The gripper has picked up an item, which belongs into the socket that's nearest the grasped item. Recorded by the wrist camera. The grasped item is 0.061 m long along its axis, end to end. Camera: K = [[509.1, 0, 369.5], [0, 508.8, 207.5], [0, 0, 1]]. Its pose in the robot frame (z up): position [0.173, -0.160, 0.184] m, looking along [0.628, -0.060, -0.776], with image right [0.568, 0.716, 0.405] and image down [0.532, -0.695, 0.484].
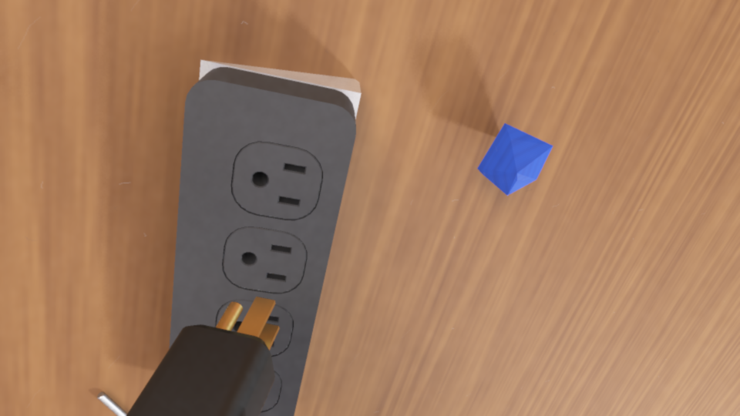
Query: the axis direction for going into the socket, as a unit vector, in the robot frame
[0.29, 0.22, -0.93]
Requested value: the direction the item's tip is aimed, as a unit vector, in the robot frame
[0.28, 0.55, -0.79]
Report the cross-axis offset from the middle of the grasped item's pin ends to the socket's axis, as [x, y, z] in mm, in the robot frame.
[0.0, -0.2, 0.0]
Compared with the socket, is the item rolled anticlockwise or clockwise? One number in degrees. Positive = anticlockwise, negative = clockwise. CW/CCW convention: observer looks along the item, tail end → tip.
11
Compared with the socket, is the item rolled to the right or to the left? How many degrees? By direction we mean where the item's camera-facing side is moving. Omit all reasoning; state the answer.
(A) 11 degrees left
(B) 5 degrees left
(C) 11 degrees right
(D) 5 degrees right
A
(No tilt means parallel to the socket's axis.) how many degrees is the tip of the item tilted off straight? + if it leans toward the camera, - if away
+16°
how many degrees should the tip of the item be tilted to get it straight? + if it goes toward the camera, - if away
-16°
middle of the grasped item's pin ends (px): (253, 309)
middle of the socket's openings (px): (264, 261)
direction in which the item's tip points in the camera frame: [0.23, -0.61, 0.76]
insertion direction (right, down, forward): [-0.05, -0.45, 0.89]
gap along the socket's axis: 0.029 m
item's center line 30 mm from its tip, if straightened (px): (237, 378)
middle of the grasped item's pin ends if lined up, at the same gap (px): (253, 309)
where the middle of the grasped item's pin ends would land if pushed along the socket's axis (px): (265, 261)
